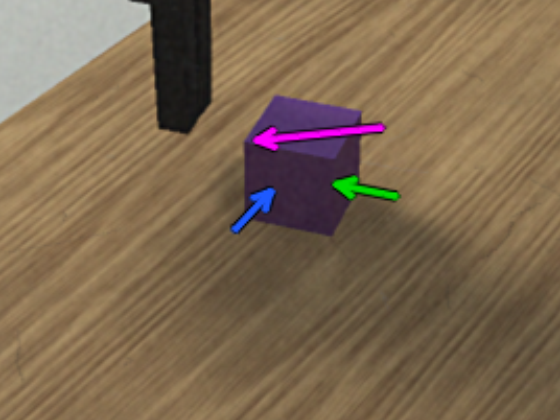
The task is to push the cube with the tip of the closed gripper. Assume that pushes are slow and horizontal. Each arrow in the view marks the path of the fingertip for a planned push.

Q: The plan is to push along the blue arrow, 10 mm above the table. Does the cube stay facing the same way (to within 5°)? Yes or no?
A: No
